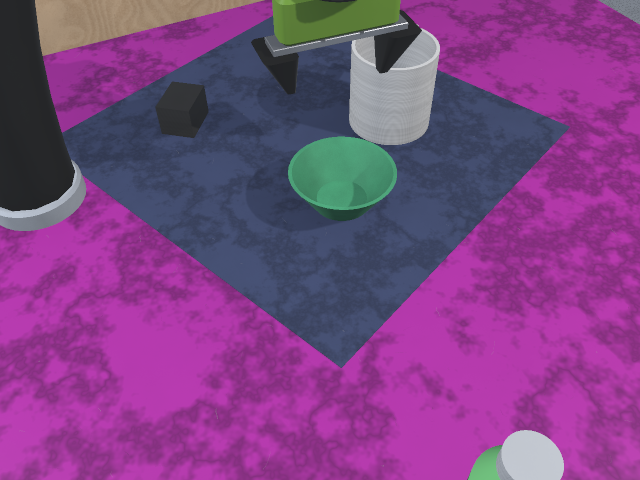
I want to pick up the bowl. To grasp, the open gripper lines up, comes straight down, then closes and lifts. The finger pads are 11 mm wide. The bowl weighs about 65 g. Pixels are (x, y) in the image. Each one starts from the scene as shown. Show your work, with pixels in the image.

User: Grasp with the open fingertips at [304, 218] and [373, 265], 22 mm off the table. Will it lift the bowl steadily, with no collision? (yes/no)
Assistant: Way in: a finger hits the bowl at [307, 200].
Answer: no

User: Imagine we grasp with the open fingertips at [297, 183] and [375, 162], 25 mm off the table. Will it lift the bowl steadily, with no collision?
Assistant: Way in: a finger hits the bowl at [290, 172].
Answer: No
